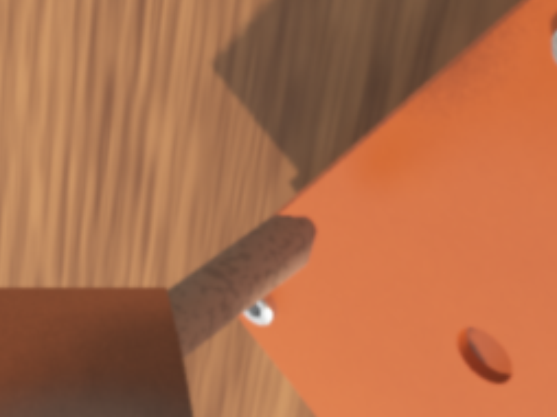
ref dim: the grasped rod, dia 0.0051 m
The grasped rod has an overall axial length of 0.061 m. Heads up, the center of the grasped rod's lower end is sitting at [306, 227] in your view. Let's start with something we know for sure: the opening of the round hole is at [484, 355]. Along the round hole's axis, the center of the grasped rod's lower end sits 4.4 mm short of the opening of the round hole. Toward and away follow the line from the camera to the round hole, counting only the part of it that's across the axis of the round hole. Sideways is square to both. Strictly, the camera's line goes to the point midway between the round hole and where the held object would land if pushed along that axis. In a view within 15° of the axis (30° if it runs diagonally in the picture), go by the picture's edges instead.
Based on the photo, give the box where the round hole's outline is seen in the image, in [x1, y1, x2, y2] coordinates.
[456, 327, 512, 384]

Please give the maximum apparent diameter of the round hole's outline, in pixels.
69

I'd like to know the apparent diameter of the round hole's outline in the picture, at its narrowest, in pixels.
39

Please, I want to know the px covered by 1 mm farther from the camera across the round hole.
7.0

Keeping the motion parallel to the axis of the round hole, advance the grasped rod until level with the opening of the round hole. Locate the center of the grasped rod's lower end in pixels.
[336, 201]

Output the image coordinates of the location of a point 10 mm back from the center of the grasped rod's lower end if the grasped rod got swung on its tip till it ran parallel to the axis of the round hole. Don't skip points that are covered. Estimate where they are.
[234, 289]

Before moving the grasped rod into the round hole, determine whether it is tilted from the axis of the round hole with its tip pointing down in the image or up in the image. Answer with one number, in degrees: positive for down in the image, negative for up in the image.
3

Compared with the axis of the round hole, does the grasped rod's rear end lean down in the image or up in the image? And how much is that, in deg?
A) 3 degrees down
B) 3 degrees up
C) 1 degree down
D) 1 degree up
B

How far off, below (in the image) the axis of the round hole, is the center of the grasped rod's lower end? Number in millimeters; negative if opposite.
-17.9

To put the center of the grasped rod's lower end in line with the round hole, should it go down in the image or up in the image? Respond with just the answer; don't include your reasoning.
down

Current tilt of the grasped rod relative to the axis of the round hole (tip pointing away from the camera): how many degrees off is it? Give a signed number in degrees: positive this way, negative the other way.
8

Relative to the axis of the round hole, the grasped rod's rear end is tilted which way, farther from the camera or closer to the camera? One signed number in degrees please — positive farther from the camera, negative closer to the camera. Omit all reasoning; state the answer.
-8

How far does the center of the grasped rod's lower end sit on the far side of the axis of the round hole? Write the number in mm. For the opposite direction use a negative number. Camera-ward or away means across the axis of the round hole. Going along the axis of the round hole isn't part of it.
0.8

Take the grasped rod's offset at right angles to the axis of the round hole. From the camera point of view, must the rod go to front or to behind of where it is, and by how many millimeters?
To front, 0.8 mm
